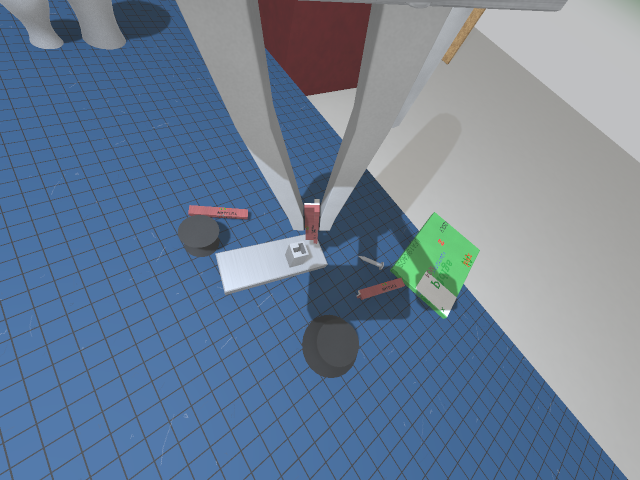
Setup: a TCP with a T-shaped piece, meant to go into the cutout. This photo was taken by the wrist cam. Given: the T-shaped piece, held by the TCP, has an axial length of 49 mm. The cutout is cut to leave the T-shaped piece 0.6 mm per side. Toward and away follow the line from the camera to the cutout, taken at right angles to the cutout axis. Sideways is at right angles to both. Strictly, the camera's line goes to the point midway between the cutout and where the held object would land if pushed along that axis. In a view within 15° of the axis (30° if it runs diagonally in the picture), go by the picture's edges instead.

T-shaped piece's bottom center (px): (311, 238)
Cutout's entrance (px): (299, 249)
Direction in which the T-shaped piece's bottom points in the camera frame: [-0.04, 0.38, 0.93]
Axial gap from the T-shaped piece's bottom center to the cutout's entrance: 21 mm
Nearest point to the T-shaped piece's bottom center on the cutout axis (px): (304, 237)
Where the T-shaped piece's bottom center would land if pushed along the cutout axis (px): (305, 250)
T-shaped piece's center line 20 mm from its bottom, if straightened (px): (318, 224)

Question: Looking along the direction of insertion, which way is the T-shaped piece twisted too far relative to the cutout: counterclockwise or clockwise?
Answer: clockwise

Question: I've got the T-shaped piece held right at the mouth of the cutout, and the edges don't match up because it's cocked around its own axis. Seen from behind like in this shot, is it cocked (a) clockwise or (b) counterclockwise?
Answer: a

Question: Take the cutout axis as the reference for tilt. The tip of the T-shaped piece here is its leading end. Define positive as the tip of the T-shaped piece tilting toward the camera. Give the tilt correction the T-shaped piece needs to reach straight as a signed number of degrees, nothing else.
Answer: 11

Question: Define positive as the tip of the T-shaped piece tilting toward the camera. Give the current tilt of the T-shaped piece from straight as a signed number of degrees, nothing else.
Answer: -11

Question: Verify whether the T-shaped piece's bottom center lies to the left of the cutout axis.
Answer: No

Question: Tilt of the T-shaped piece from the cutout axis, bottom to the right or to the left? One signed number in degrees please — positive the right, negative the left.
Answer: +10

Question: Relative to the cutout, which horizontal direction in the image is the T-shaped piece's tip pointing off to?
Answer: Right
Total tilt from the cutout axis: 15°
